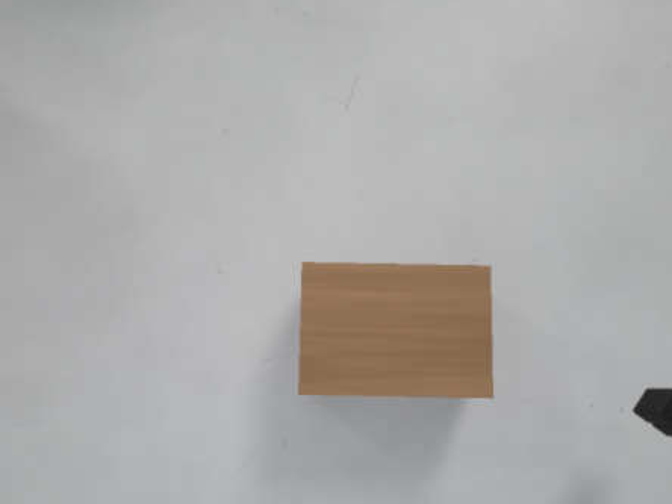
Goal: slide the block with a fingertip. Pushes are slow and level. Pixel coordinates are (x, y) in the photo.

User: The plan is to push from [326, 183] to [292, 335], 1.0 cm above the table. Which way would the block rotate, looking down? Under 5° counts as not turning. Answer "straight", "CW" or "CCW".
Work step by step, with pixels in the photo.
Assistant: In the photo, it goes mostly down.
The center of mass is at [391, 333].
The push's line passes left of the center of mass.
Pushing down, left of the center of mass, turns it counterclockwise.
Answer: CCW
